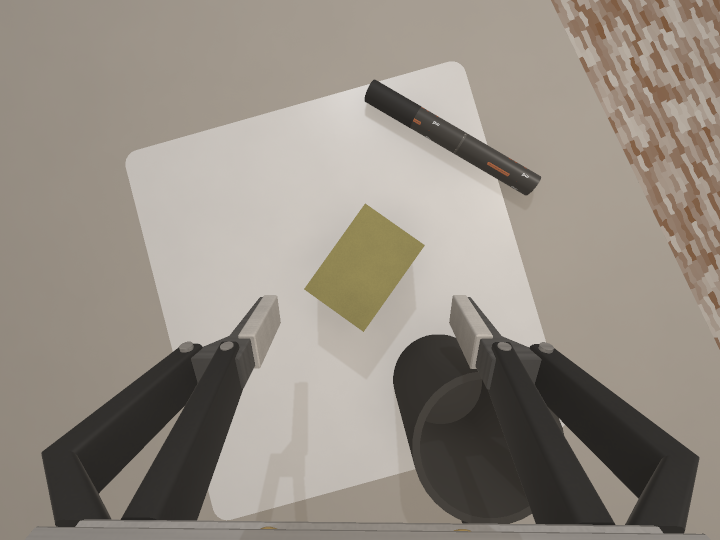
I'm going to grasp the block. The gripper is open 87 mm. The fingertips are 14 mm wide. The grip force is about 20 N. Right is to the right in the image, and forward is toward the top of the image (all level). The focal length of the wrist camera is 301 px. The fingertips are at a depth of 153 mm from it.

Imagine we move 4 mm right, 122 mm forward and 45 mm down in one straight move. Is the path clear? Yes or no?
Yes

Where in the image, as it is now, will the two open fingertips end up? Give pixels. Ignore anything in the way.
[305, 120] and [435, 119]

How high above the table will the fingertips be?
31 mm

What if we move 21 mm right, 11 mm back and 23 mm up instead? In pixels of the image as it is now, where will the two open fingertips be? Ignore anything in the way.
[313, 340] and [516, 340]

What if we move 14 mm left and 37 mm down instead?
[273, 303] and [411, 303]

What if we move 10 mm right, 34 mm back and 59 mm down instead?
[316, 348] and [441, 349]

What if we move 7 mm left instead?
[265, 309] and [436, 309]

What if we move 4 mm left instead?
[271, 309] and [442, 309]

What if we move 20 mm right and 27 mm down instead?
[325, 304] and [471, 304]

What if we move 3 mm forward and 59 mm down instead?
[302, 296] and [426, 296]
